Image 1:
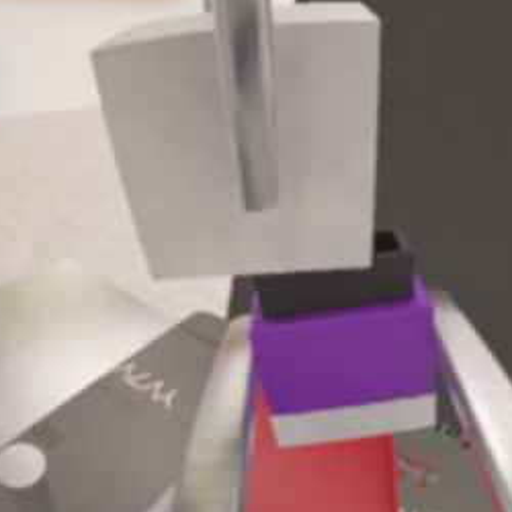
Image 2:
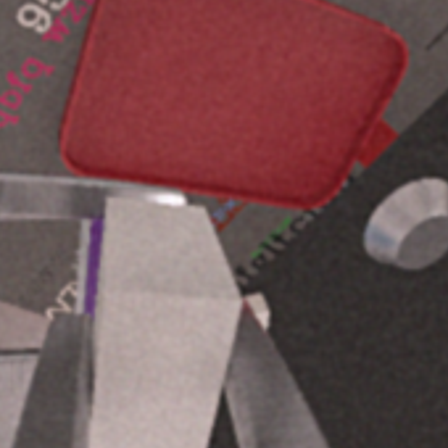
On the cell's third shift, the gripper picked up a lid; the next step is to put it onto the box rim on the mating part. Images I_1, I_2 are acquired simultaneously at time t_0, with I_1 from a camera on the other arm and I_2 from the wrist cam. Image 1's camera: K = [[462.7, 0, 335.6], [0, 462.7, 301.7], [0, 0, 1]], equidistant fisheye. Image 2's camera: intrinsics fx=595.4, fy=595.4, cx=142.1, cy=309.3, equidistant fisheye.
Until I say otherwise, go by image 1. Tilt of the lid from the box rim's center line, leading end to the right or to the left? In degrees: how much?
Left, 4 degrees
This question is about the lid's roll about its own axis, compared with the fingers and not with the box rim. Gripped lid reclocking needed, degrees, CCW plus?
+13°
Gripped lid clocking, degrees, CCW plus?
-13°
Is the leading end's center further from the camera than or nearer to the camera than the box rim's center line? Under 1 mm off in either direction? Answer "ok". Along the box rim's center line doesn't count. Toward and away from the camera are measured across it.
Nearer
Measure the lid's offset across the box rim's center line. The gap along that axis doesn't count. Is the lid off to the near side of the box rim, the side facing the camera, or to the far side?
near
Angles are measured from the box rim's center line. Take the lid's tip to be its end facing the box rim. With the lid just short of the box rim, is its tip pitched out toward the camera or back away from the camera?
Back away from the camera
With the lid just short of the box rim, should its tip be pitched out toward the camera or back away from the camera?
Out toward the camera
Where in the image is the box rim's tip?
(330, 248)
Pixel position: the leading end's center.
(261, 239)
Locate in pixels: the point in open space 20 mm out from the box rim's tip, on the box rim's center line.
(313, 131)
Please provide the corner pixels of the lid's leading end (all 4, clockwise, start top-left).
(174, 218), (356, 205), (370, 267), (153, 282)
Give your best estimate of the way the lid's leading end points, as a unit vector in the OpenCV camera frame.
[0.01, 0.72, 0.69]
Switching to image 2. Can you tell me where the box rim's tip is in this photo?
(158, 319)
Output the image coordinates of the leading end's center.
(144, 282)
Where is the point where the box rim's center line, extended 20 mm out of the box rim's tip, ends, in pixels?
(195, 370)
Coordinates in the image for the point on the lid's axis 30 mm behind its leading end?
(154, 382)
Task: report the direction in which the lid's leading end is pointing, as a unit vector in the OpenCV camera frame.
[-0.05, -0.50, 0.87]
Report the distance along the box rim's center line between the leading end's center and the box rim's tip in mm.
5.6 mm
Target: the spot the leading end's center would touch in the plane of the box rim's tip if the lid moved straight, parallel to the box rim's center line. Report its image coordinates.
(135, 271)
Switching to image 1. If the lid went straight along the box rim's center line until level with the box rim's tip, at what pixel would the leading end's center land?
(268, 272)
